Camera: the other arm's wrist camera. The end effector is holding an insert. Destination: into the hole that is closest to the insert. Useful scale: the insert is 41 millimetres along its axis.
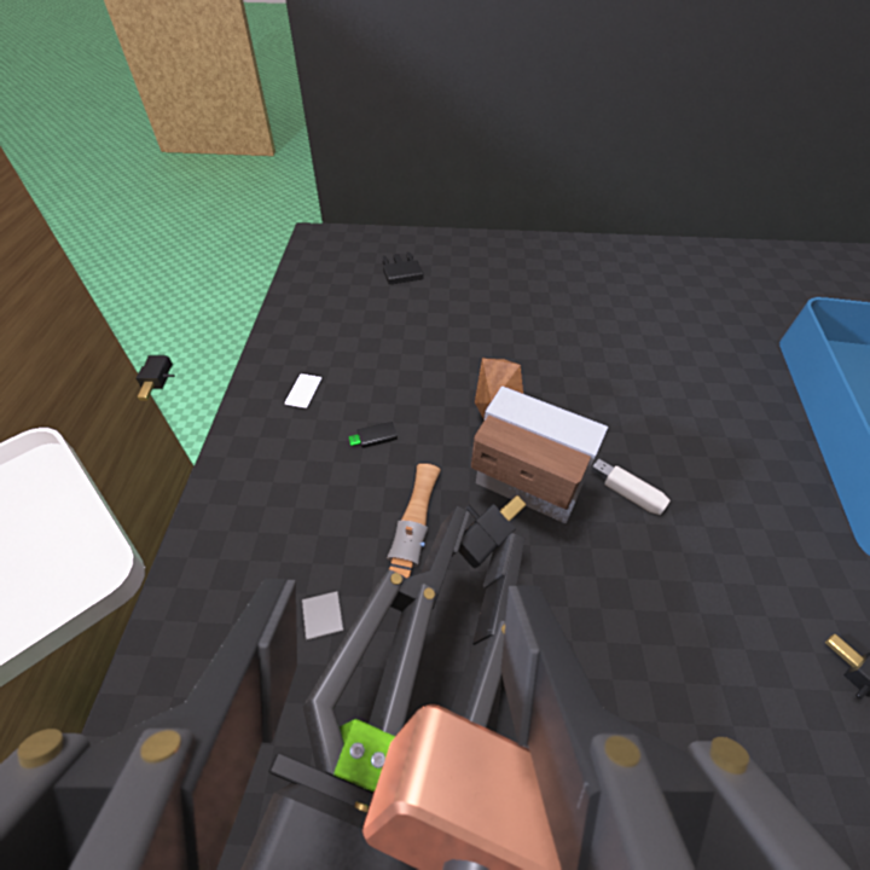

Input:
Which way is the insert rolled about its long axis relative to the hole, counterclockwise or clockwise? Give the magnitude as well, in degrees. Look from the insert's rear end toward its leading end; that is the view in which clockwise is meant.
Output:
Can't tell exactly from this view: probably between 31 degrees clockwise and 10 degrees counterclockwise. A closer look or another angle would help.
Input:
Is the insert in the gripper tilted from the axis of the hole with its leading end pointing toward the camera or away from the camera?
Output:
Toward
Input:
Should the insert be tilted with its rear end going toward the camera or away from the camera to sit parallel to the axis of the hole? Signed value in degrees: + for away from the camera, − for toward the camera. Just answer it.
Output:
-3
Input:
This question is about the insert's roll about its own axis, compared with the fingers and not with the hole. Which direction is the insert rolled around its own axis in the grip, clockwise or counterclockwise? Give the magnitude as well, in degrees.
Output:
Unclear from this view: probably between 3 degrees clockwise and 39 degrees counterclockwise. I'd look again from closer, or from another side.
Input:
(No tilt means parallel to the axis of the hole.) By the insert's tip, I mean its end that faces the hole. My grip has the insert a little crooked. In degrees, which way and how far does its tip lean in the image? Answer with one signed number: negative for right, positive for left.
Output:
-17°
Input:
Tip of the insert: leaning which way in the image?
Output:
Right
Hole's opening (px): (527, 475)
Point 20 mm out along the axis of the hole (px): (512, 502)
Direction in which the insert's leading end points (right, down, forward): [0.71, -0.55, 0.43]
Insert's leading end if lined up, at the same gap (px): (513, 502)
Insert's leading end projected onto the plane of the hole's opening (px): (534, 474)
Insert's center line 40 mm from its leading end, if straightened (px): (487, 564)
